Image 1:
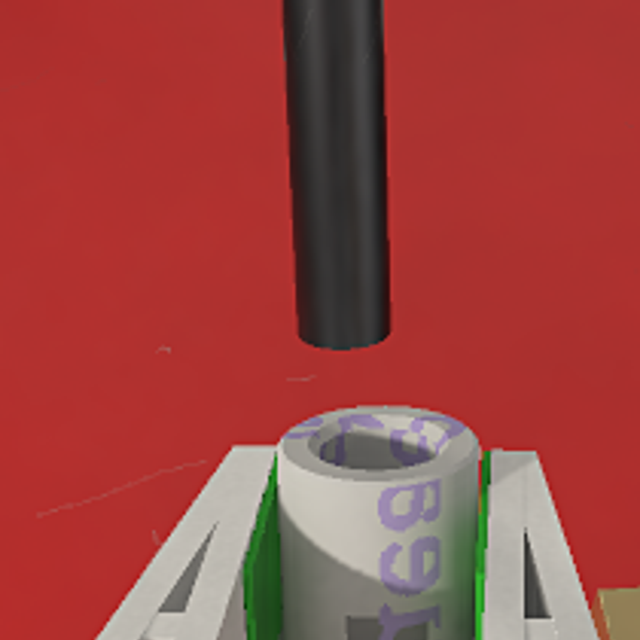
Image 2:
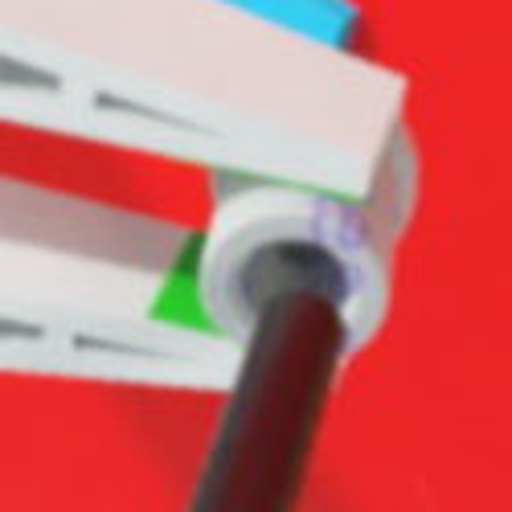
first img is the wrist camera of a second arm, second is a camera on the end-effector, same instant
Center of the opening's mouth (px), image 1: (378, 441)
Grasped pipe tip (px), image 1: (344, 330)
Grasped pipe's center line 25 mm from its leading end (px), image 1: (334, 45)
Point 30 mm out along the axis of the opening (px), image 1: (374, 100)
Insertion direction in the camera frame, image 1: [-0.01, 0.96, 0.27]
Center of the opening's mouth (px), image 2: (293, 291)
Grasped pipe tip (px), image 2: (302, 328)
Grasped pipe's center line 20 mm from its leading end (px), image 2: (256, 466)
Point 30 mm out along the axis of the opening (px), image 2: (255, 500)
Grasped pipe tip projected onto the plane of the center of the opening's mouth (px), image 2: (312, 267)
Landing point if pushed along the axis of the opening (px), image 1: (346, 434)

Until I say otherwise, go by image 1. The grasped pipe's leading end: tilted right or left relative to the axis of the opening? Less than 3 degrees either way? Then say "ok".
ok

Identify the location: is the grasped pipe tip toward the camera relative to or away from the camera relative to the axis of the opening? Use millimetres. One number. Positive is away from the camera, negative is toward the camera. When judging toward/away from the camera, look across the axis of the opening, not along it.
+1.7

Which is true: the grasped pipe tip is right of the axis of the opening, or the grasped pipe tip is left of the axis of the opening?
Left

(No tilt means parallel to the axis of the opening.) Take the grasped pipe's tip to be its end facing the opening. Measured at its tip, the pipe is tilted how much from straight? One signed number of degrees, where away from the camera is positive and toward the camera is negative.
+4.7°

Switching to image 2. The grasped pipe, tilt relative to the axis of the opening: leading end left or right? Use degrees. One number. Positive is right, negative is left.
+4.8

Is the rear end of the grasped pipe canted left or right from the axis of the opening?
Left
